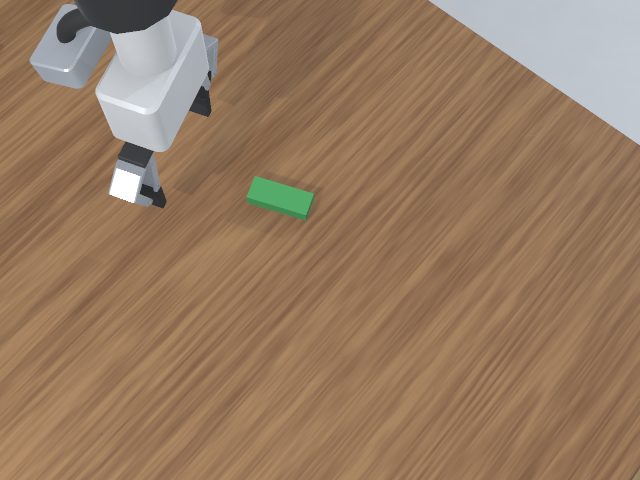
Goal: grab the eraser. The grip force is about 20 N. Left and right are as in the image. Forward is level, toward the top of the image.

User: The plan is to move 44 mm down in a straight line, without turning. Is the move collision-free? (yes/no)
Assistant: no
